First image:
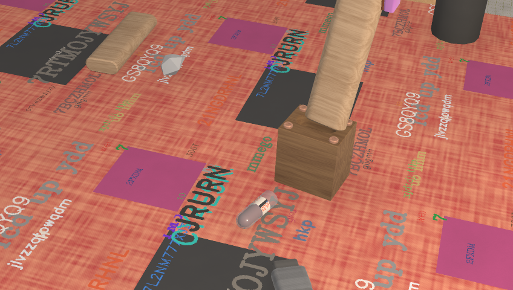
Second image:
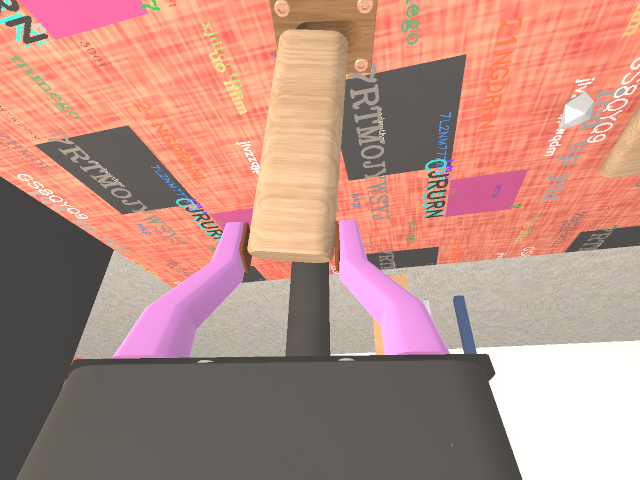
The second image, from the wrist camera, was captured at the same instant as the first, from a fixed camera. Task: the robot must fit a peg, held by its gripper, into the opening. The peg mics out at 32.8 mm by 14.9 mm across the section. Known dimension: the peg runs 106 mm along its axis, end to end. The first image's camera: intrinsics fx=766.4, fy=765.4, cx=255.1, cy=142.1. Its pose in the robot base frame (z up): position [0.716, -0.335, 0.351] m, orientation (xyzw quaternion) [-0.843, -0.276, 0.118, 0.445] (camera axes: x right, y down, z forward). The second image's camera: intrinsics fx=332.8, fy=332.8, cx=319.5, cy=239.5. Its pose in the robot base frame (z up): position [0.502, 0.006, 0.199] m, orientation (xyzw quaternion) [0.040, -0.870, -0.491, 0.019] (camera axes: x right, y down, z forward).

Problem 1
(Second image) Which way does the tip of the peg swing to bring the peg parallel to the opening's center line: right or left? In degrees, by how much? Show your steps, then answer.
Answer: Tip at (313, 42)
50 mm back along its center line: (303, 131)
If it were straight, that would be at (311, 110)
The difference has a component of 8.4 px left
At about 2.41 px/mm, that's 8.4 / 2.41 = 3.5 mm
Its rear end leans asin(3.5 / 50) = 4° that way, so its tip points right
So: 4 degrees left
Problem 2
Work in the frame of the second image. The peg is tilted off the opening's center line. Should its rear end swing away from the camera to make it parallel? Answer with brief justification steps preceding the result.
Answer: If it were straight, the peg would be seen about 28° from end-on
It's seen about 42° from end-on
Its rear end leans 42 - 28 = 14° away from the camera, so its tip points toward the camera
So: no
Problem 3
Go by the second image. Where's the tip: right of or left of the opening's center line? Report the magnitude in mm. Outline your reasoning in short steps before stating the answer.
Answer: Tip at (313, 42), opening at (327, 38)
Gap along the axis ≈ 3.5 mm
Pushed straight in, it lands at (313, 38)
Its miss has a component of 13.8 px left
Scale that way ≈ 2.07 px/mm
Offset = 13.8 / 2.07 = 6.7 mm
So: 6.7 mm left
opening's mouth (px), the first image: (316, 123)
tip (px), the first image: (324, 122)
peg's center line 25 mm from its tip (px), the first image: (333, 92)
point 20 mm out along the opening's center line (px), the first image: (319, 101)
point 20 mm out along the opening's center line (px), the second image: (327, 62)
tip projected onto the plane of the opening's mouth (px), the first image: (324, 126)
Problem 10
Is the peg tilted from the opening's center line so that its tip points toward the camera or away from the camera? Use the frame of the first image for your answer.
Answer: toward
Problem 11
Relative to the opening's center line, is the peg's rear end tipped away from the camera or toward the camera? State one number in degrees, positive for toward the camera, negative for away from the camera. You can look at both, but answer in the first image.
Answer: -11
